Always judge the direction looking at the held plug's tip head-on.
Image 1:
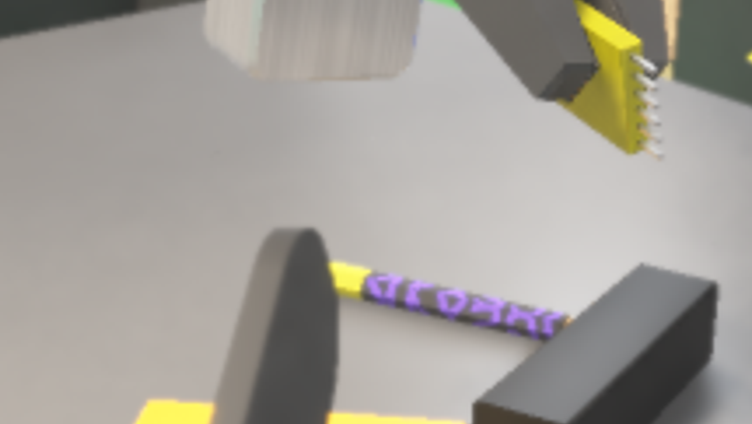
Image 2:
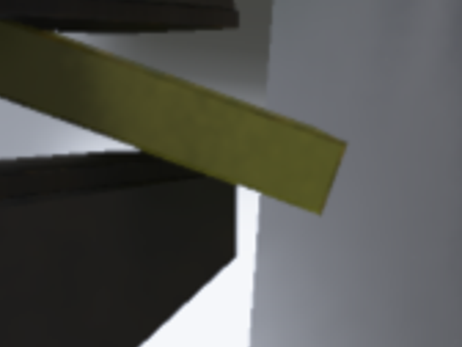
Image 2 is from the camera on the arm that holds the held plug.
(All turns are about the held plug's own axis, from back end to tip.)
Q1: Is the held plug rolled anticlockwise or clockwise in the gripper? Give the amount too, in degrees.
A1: Anticlockwise, 20.9°

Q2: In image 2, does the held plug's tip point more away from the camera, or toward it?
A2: Away
